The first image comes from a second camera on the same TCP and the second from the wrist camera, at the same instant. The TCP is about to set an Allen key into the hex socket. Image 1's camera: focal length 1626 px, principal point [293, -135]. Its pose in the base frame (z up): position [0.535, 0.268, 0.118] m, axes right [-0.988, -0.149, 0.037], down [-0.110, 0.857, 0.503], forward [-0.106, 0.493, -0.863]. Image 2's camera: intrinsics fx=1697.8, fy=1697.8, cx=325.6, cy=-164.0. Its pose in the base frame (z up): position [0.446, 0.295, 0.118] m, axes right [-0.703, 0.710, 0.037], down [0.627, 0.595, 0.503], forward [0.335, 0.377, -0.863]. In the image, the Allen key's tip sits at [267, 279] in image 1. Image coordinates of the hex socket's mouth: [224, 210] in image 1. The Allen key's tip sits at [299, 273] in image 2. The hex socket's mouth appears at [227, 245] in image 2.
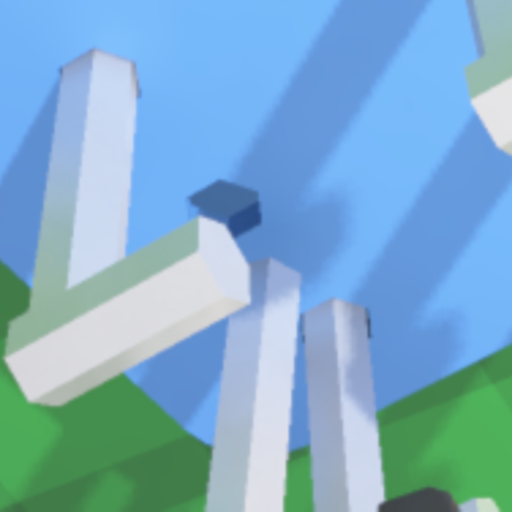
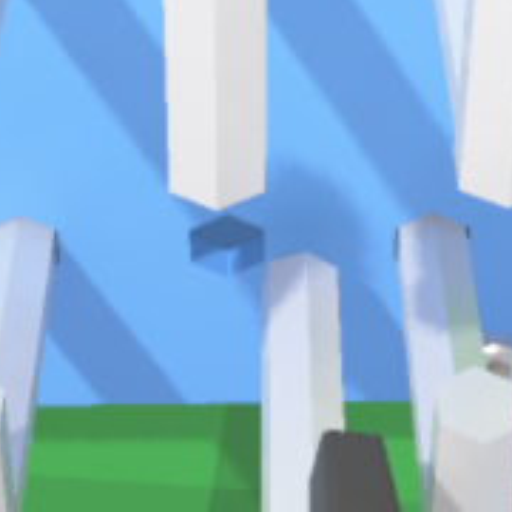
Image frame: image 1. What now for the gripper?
Swing the Allen key's back end 6 degrees to the right and 4 degrees nearer to the camera, pivoting on its tip. Twist it 10 degrees anticlockwise, as seen from its back end. Move the Allen key 0.004 m to the left and 0.005 m nearer to the camera. Then slide it straight in.
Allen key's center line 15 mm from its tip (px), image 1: [252, 425]
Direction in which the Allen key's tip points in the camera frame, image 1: [0.06, -0.56, 0.83]
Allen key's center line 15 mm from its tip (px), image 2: [302, 432]
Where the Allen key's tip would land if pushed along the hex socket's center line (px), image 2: [298, 243]
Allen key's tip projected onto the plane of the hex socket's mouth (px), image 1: [266, 250]
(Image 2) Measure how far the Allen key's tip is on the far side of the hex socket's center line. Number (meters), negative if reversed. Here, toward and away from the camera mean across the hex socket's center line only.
0.000
